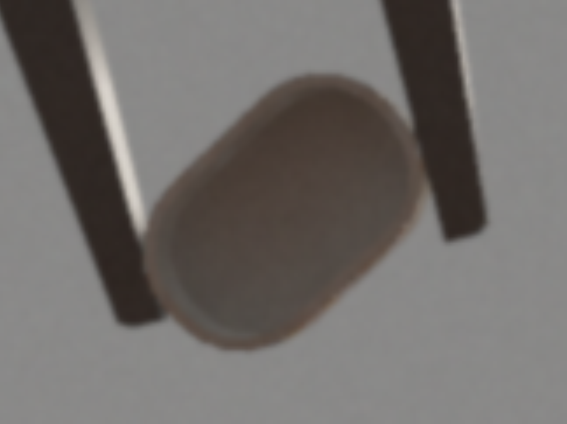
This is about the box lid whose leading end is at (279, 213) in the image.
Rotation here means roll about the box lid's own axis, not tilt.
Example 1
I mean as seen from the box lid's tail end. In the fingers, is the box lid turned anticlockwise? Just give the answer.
no
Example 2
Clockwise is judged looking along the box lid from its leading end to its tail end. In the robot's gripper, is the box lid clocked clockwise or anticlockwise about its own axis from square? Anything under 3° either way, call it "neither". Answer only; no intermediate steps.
anticlockwise
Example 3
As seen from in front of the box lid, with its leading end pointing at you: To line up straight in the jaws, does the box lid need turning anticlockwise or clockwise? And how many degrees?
clockwise, 27°
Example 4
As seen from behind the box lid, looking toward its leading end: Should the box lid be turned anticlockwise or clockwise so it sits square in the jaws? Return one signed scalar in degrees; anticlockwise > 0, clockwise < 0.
+27
